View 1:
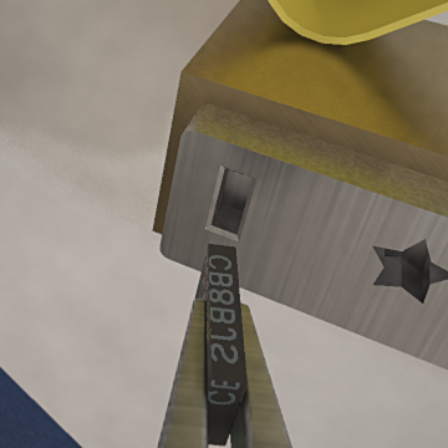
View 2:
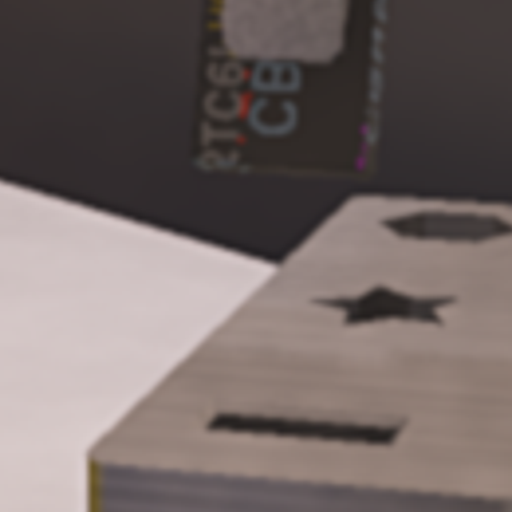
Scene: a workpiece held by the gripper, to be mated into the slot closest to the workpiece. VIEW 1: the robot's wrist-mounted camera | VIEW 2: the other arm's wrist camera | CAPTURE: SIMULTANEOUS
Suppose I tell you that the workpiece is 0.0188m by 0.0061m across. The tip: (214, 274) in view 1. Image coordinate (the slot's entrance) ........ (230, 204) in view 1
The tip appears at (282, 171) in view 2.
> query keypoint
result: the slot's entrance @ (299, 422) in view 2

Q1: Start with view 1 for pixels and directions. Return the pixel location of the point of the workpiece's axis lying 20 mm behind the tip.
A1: (217, 356)
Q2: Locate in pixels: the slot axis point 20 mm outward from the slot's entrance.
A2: (207, 256)
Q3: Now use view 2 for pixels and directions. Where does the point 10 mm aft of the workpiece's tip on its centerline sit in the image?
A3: (290, 78)
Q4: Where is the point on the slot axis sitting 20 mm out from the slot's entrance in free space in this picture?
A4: (300, 243)
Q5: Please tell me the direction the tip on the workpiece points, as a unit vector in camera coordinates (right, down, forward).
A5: [-0.08, 1.00, -0.04]
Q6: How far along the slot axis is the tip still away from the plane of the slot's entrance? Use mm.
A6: 27.0 mm
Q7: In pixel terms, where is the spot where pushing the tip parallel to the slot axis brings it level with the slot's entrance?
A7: (282, 410)
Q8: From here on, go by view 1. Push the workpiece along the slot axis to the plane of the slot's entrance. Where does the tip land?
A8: (243, 201)
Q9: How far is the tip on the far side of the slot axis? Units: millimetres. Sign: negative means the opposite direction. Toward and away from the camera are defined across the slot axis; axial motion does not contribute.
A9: -3.1
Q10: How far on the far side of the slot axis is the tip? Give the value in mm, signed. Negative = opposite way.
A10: -3.1
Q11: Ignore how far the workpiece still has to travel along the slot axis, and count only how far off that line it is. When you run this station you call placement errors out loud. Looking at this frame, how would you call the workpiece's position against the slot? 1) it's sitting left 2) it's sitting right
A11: 2
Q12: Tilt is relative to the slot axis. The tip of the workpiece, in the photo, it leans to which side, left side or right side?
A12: left
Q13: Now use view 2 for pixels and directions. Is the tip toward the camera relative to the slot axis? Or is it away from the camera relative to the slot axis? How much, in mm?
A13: away, 3.8 mm
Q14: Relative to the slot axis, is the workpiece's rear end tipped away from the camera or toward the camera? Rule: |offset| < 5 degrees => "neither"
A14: away
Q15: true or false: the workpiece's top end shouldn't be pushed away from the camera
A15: true
